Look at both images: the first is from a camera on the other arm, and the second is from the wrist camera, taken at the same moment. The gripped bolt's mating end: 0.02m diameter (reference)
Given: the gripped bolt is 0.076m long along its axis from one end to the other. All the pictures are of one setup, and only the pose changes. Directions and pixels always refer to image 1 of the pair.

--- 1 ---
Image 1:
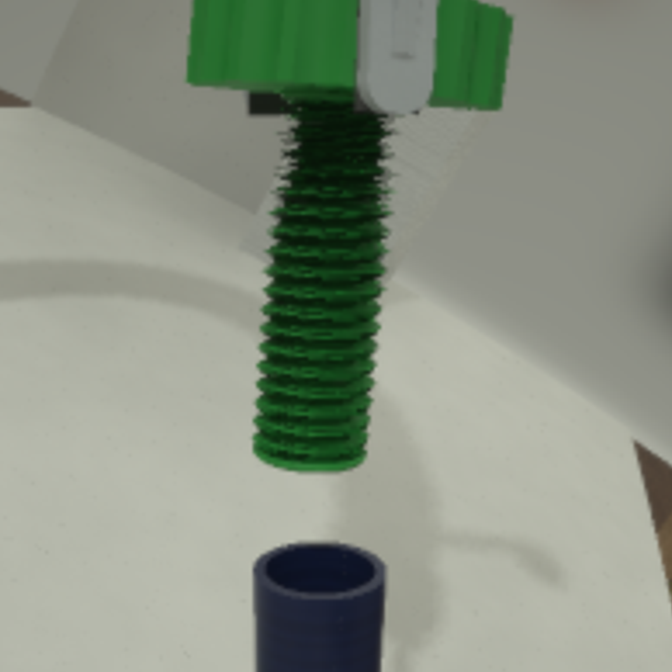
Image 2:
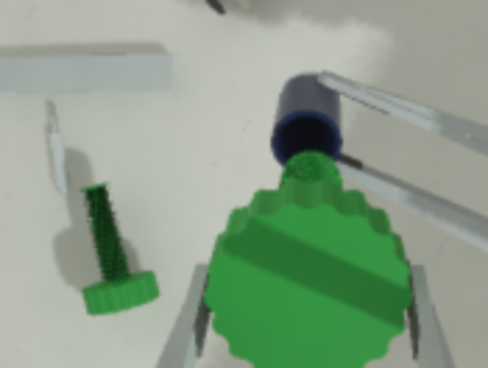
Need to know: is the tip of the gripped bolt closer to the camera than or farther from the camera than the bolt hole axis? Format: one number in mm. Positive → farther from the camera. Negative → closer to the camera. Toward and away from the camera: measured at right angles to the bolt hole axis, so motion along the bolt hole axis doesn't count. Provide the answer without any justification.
-3.1
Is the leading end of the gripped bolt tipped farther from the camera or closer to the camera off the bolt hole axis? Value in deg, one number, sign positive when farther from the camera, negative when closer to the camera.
-0.4
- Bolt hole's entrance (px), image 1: [320, 568]

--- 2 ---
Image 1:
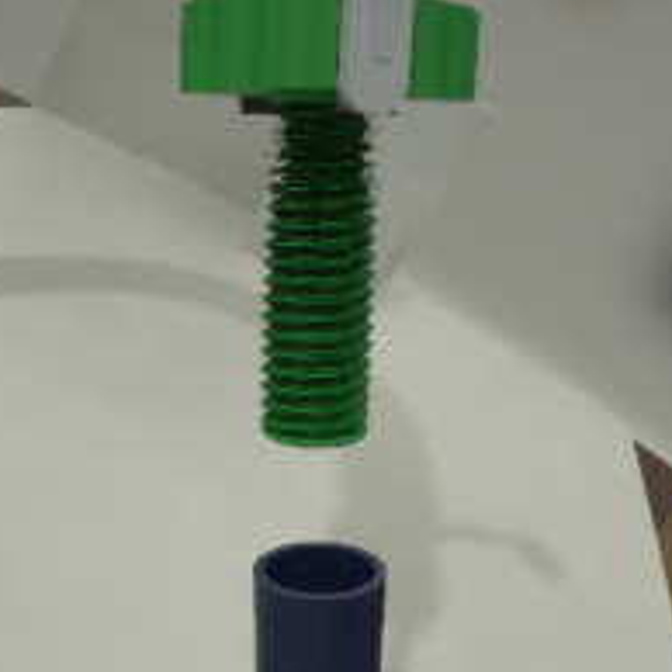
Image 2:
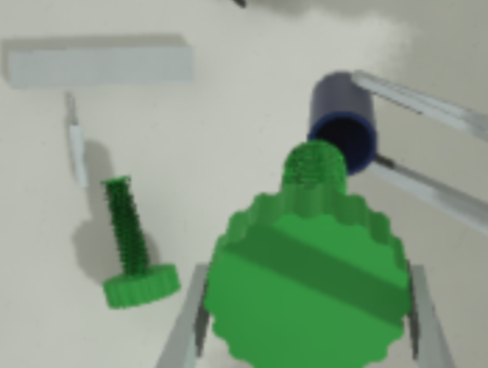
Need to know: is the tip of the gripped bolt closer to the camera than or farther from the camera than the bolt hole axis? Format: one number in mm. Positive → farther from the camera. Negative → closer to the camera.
9.0
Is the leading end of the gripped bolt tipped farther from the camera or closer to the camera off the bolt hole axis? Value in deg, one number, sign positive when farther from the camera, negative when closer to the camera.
0.0
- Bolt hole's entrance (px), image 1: [320, 568]

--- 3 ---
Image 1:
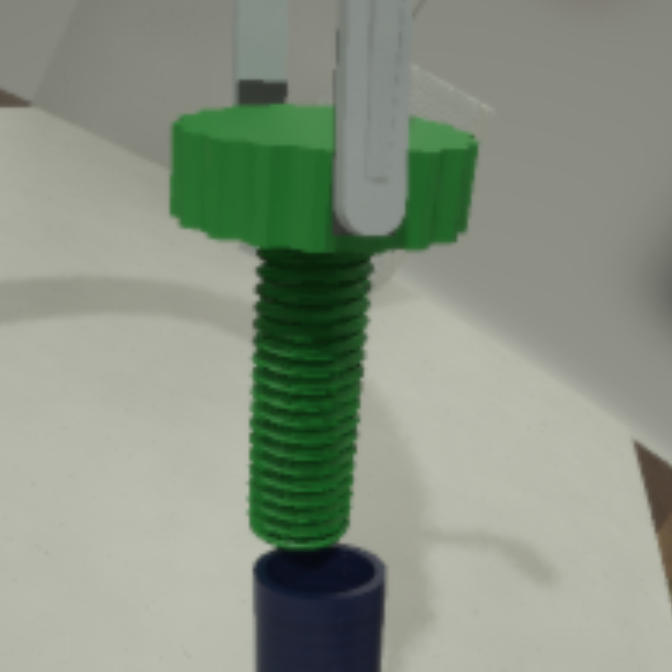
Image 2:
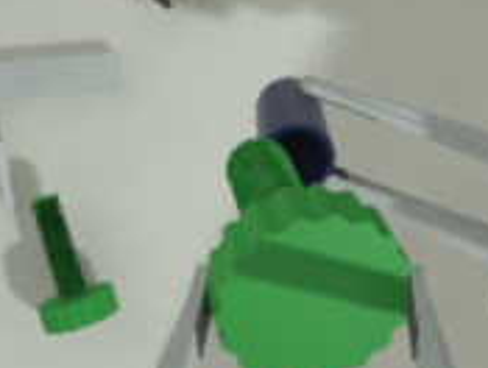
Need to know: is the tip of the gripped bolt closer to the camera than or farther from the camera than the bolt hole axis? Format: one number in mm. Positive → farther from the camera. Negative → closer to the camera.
12.3
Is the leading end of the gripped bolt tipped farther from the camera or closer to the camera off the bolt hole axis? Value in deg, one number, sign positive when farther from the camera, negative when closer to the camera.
8.8
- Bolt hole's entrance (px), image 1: [320, 568]
